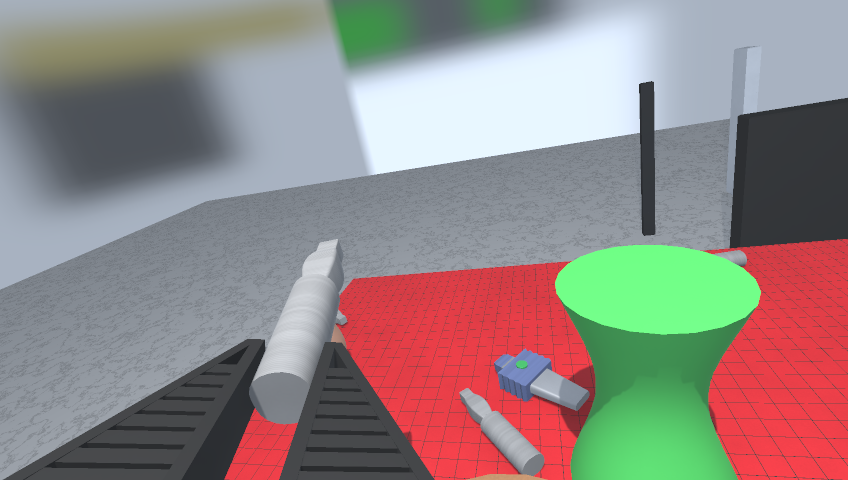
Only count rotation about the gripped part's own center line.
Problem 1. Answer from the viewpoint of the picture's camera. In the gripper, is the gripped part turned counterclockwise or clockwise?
Counterclockwise
